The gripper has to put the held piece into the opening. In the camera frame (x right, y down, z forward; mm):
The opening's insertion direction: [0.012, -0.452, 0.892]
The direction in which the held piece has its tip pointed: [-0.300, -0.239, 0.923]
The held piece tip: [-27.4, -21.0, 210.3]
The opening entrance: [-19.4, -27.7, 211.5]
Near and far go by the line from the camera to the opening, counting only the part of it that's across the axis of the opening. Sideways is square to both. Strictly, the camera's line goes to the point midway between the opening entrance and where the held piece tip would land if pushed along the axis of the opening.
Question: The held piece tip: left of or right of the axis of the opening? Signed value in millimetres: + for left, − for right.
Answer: +6
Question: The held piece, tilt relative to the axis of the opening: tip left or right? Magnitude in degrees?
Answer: 13.1 degrees left
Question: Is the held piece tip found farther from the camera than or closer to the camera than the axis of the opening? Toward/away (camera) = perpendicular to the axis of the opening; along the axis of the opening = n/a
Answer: farther
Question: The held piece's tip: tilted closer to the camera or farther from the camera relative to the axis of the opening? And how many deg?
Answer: 17.7 degrees farther
